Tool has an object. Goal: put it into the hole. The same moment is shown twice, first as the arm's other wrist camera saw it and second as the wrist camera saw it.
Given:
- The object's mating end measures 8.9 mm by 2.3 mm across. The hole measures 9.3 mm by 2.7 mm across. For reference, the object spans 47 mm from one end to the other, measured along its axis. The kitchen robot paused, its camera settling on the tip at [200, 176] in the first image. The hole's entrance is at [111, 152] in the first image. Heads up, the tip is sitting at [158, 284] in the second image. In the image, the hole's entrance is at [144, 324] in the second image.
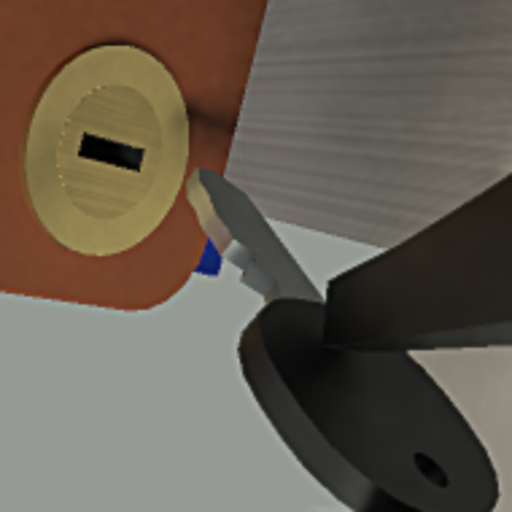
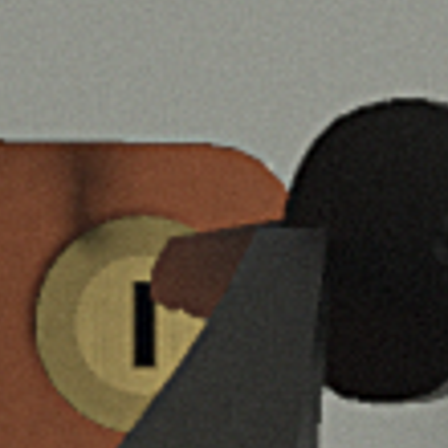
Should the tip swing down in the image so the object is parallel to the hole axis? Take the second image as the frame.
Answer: no
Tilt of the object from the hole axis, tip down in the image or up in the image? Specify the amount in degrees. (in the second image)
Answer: down, 2°
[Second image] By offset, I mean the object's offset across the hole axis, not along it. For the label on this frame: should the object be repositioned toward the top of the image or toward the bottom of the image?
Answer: Bottom
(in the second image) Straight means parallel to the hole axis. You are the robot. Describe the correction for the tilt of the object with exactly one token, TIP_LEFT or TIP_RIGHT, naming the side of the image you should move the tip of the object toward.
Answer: TIP_RIGHT
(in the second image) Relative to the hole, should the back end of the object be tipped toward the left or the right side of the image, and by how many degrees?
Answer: Toward the left side, 32 degrees
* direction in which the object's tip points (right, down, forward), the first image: [-0.46, -0.73, 0.51]
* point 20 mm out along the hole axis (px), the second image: [167, 314]
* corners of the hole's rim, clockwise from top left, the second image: [131, 281], [156, 281], [156, 368], [132, 368]
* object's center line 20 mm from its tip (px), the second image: [292, 266]
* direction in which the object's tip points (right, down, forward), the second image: [-0.72, 0.08, 0.69]
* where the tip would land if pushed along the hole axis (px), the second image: [147, 292]
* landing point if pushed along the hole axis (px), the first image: [134, 161]
